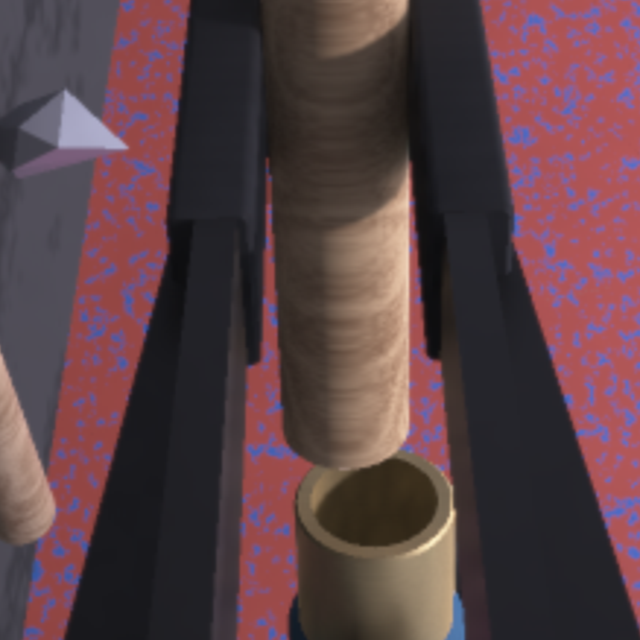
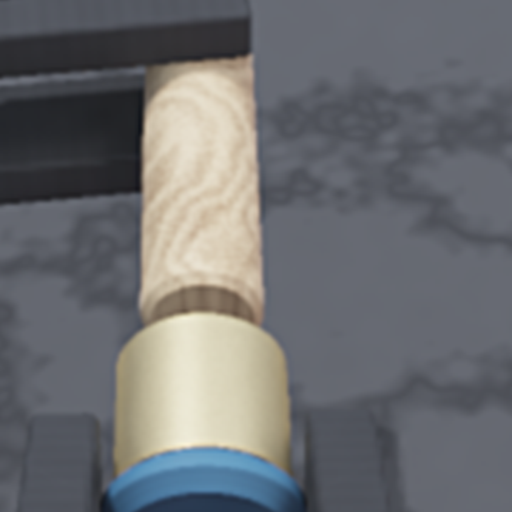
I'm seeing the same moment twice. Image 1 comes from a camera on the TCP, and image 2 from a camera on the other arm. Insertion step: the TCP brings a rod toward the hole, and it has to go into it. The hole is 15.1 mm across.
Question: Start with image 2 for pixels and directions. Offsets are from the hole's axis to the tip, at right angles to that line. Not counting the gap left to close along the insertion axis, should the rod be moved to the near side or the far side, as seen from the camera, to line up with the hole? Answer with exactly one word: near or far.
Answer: near
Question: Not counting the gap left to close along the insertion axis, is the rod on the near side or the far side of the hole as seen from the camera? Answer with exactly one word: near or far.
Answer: far
